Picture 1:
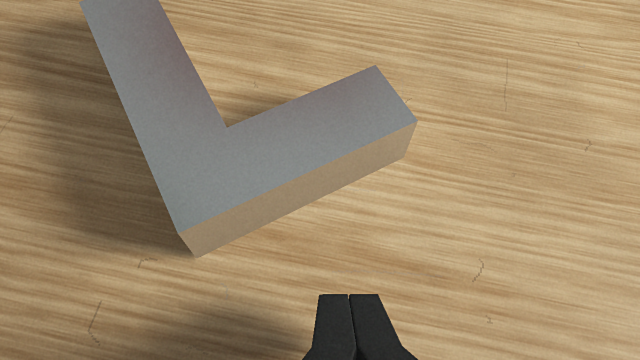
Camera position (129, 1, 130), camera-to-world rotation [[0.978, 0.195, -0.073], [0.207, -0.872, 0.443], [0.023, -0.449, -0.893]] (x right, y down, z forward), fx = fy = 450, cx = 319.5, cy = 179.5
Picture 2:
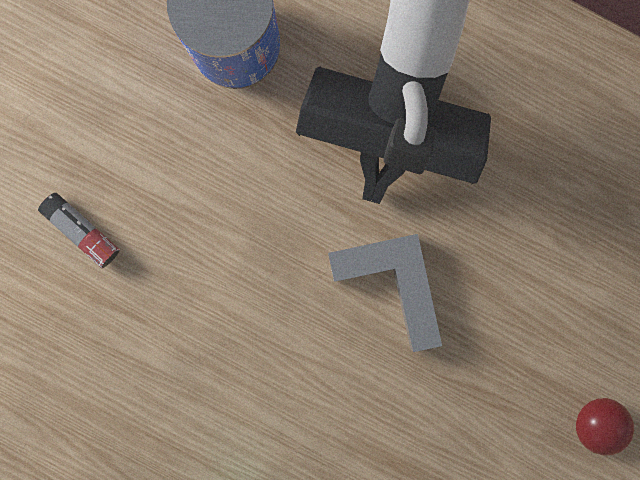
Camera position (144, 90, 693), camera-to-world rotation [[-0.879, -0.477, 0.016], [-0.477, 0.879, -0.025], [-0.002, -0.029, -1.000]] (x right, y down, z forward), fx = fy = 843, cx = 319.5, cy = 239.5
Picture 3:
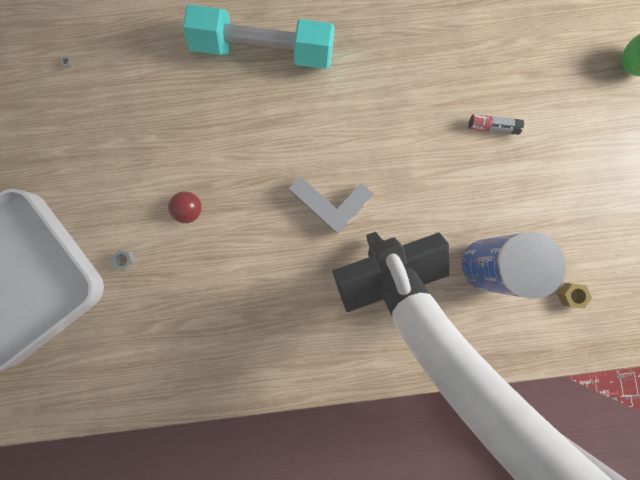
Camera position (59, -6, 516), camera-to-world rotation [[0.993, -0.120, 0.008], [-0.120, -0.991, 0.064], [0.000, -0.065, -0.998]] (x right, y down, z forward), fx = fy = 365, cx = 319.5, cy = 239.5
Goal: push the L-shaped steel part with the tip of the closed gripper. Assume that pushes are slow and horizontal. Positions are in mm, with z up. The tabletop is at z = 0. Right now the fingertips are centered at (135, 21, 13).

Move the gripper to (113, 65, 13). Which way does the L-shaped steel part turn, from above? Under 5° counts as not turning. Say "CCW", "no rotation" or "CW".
CCW

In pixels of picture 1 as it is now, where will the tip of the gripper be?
(303, 156)

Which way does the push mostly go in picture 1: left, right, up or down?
up
